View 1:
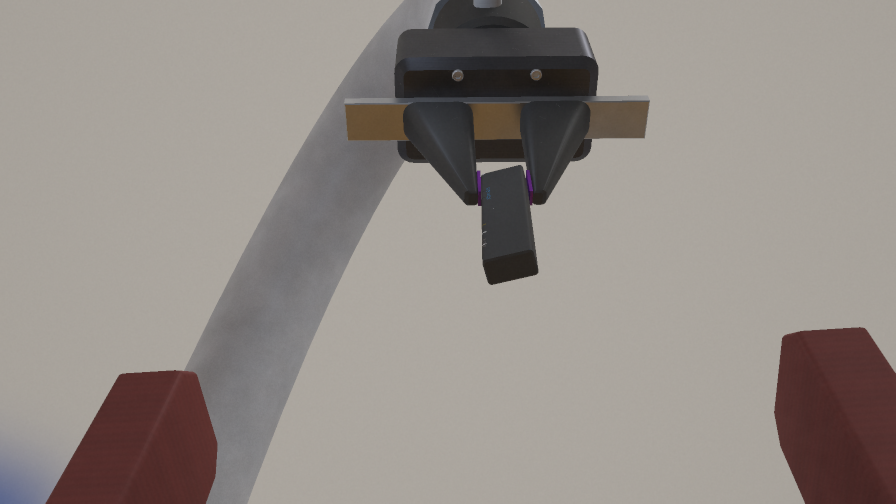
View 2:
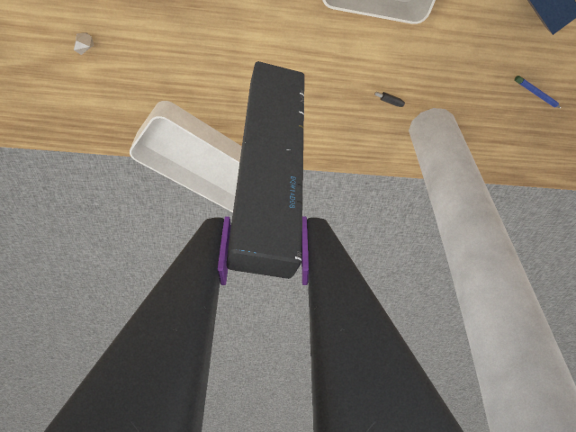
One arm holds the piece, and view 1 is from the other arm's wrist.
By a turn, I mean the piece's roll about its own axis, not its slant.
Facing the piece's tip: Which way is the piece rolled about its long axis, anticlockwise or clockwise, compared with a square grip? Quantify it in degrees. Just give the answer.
Anticlockwise, 15 degrees
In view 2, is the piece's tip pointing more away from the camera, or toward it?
Away
